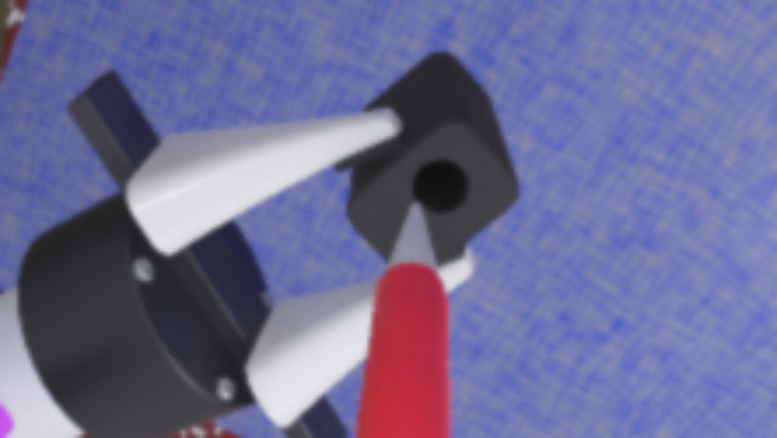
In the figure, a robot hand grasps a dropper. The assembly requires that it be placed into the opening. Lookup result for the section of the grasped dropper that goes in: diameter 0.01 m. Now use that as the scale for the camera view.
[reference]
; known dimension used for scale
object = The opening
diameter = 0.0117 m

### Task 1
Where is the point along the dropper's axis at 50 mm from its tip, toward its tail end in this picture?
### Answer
(410, 294)
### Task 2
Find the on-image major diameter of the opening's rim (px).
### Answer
57 px
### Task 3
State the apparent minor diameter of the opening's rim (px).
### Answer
54 px
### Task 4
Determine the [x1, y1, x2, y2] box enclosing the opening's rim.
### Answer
[412, 159, 469, 213]
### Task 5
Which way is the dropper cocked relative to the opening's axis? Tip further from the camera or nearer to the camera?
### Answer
Further
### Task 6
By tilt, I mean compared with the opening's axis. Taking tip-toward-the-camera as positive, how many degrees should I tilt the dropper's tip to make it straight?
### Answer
2 degrees
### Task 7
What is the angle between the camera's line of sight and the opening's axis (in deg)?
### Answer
17 degrees
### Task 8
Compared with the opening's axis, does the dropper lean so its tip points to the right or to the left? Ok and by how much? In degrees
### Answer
Right, 1 degree
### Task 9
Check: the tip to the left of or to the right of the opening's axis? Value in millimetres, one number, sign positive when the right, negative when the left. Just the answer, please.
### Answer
-5.3
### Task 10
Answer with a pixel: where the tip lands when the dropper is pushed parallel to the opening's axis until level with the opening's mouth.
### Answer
(415, 187)
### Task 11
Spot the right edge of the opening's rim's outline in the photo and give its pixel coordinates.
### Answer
(469, 184)
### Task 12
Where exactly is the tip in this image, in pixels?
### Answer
(416, 208)
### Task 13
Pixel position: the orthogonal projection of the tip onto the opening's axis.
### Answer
(443, 206)
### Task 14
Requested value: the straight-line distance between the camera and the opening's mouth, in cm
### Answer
24.8 cm
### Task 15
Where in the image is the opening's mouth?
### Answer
(440, 186)
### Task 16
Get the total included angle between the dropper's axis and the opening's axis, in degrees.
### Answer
3 degrees
